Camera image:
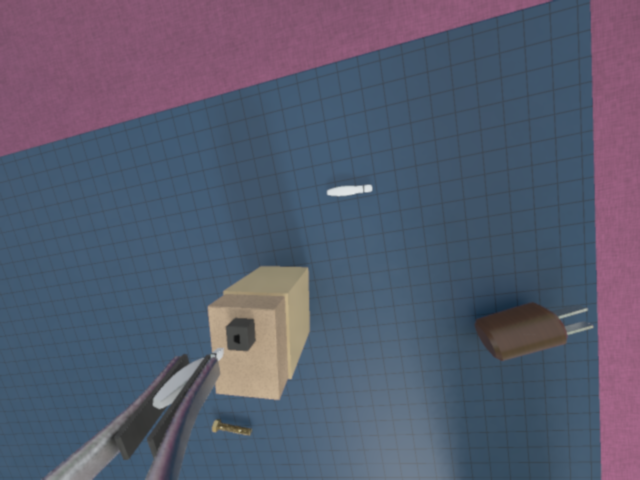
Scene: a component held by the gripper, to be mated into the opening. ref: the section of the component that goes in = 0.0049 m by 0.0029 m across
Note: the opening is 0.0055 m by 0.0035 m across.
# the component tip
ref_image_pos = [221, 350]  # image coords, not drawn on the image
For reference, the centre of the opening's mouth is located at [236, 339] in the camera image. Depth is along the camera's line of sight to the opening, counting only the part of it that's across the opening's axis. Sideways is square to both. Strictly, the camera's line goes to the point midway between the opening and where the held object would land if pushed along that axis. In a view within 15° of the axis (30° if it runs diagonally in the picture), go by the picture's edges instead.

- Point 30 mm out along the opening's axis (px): [200, 380]
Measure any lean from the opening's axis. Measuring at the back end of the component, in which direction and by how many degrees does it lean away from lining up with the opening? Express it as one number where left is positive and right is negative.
+7°
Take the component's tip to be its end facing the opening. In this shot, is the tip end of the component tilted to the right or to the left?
It's tilted to the right.
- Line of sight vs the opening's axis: 40°
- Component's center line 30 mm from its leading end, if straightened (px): [175, 400]
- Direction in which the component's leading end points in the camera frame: [0.27, -0.13, 0.95]
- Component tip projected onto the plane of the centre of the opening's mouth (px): [232, 338]
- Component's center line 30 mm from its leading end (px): [166, 396]
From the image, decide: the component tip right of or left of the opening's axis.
Left
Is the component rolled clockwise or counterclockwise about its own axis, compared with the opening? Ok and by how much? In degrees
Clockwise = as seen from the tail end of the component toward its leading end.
Can't tell exactly from this view: somewhere between 25° clockwise and 3° counterclockwise. I'd look again from closer, or from another side.
